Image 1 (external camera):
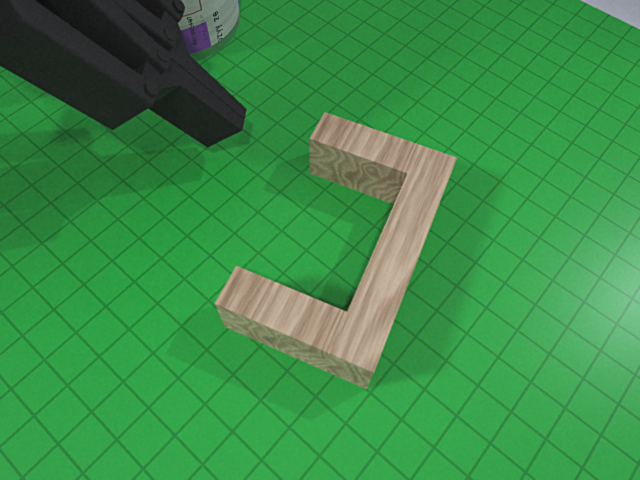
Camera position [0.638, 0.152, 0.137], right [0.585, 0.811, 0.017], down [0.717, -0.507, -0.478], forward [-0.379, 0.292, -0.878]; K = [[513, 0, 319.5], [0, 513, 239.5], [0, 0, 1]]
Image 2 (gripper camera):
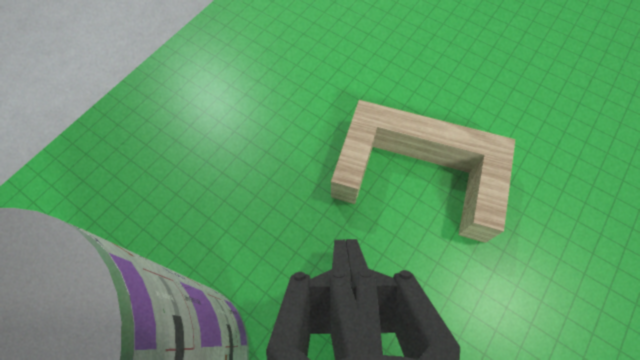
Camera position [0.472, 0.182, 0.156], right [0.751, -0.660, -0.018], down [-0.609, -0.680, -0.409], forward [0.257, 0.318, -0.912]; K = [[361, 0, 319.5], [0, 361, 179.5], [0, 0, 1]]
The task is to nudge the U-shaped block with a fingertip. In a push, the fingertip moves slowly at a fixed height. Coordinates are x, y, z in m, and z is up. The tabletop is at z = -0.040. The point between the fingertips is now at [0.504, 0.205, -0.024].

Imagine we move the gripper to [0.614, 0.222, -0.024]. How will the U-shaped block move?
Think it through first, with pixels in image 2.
The push goes from [345, 258] to [461, 112].
In image 2, it goes mostly up.
The center of mass is at [422, 158]. Projected to the push's height, it's at [424, 154].
The push's line passes through the center of mass.
Pushing up, through the center of mass, slides it with almost no turn.
Answer: It slides along with almost no turn.

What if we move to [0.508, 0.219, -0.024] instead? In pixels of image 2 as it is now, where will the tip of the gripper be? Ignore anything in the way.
[330, 232]
